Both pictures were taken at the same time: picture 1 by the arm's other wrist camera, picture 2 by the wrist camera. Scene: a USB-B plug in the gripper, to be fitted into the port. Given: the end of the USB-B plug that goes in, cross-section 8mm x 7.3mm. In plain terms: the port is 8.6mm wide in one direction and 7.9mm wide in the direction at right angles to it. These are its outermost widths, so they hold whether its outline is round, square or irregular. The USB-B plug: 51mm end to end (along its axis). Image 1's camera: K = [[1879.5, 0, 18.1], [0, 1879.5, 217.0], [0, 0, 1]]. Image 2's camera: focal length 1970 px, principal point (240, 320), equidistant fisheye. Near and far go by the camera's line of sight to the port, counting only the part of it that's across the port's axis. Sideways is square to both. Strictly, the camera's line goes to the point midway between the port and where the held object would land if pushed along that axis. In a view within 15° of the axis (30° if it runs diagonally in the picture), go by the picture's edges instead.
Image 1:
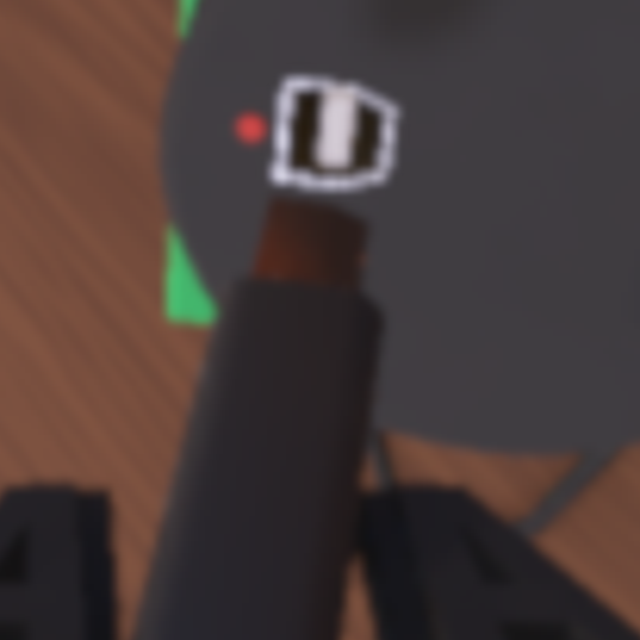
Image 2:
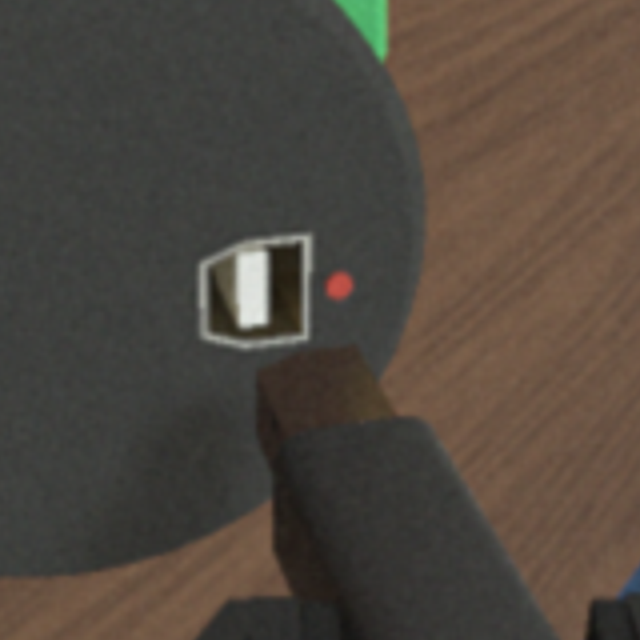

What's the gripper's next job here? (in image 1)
It's lined up and straight, so guide it straight in.
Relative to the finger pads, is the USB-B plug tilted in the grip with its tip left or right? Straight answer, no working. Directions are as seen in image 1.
right
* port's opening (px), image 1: (335, 136)
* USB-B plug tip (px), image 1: (316, 244)
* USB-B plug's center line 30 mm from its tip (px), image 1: (262, 523)
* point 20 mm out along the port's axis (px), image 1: (306, 281)
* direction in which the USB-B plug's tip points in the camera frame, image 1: [0.24, -0.55, 0.80]
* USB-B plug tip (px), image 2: (304, 396)
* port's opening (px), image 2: (255, 294)
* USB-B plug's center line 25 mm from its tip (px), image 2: (411, 606)
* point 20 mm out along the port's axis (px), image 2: (324, 429)
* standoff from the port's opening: 15.4 mm
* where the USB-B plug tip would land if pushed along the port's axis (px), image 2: (252, 295)
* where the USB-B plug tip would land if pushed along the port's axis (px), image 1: (337, 135)
